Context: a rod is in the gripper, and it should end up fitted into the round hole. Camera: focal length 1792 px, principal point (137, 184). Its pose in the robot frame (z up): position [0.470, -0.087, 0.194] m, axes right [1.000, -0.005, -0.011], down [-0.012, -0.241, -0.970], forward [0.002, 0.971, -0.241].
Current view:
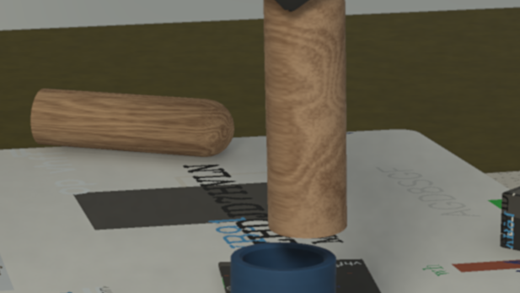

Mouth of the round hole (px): (283, 256)
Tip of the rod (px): (307, 225)
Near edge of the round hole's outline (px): (282, 267)
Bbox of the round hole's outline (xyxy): [242, 244, 324, 267]
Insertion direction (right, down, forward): [0.01, 0.97, 0.24]
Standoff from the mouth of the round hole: 11.1 mm
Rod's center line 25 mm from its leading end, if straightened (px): (308, 141)
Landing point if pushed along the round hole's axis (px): (307, 262)

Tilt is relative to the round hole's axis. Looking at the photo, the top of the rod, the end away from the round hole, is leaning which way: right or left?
left

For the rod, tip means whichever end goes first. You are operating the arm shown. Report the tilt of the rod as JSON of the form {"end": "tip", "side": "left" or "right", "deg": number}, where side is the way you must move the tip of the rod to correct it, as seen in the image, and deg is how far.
{"end": "tip", "side": "left", "deg": 2}

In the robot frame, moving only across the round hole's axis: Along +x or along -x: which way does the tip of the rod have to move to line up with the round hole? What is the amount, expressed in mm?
6.4 mm -x

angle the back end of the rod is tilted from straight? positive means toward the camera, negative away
+4°

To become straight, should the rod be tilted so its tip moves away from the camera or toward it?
It should be tilted so its tip moves toward the camera.

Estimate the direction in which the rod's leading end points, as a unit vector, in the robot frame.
[0.03, 0.06, -1.00]

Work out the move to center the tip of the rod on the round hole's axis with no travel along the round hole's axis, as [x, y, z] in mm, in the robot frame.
[-6.4, 6.4, 0.0]

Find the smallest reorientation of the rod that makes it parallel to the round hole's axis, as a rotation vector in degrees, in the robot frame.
[-4, 2, 0]

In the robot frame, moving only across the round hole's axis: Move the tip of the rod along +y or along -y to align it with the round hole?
+y

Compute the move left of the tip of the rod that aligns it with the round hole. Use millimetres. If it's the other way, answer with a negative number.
7.0

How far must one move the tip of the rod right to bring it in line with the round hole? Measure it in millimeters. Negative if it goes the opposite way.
-7.0

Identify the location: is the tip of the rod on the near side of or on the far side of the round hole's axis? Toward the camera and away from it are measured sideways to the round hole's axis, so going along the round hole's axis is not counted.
Near side

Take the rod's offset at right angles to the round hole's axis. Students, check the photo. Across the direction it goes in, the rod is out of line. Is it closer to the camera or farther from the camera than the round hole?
Closer
